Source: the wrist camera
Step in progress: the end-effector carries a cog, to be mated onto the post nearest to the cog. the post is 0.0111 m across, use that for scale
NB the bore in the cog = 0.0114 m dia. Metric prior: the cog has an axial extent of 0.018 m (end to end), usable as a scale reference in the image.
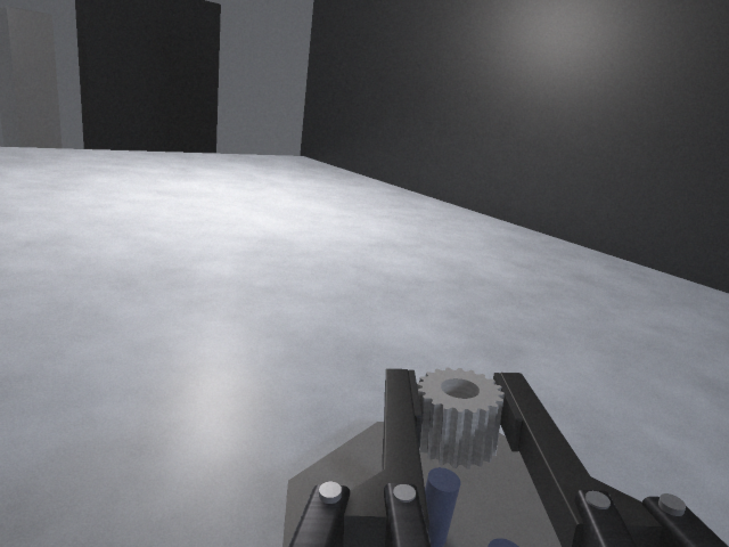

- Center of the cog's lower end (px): (454,441)
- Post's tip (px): (444,479)
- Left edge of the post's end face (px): (428,473)
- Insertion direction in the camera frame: [-0.13, 0.93, 0.34]
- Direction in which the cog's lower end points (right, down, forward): [-0.03, 0.95, 0.30]
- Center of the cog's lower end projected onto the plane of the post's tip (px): (441,495)
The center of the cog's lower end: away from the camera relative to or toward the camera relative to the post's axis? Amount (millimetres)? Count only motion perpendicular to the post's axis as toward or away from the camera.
Toward, 7.7 mm
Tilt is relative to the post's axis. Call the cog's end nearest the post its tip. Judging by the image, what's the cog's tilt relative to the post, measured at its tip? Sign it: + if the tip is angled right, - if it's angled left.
6.6°
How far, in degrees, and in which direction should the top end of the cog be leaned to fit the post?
6.6° to the right
